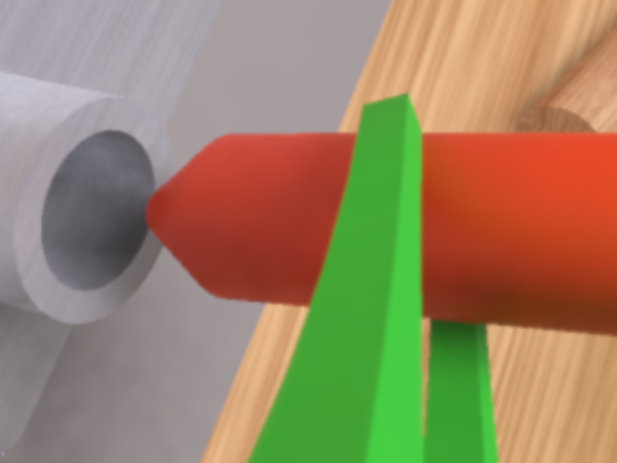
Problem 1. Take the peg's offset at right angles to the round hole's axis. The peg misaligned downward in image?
No
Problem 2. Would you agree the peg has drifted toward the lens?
No
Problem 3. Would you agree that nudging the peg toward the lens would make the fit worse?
No
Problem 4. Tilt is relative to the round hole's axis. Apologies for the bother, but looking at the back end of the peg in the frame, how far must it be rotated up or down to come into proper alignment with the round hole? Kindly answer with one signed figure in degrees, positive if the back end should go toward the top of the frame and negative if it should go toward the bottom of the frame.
-8°
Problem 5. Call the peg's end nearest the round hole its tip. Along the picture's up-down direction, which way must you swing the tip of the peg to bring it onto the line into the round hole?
Upward
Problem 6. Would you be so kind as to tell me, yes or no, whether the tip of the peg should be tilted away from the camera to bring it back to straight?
No
